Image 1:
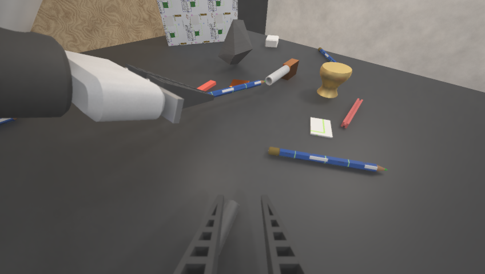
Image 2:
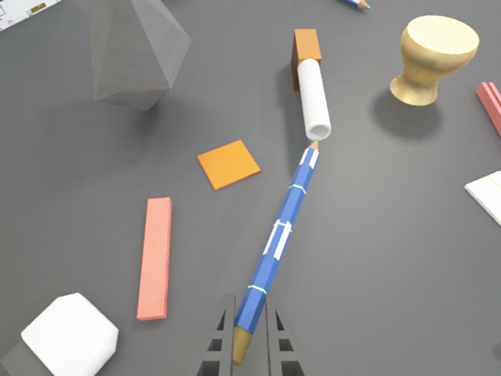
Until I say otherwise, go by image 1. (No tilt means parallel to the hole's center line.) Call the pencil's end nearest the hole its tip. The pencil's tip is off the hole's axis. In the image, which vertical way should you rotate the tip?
Up
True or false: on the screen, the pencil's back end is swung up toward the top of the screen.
True
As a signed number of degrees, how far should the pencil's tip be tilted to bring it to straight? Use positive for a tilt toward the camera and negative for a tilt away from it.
-15°
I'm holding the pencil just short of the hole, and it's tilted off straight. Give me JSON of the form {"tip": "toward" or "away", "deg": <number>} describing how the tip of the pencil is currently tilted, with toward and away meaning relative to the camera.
{"tip": "toward", "deg": 15}
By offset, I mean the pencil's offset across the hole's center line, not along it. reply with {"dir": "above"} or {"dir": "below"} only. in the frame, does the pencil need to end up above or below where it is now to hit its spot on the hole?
{"dir": "below"}
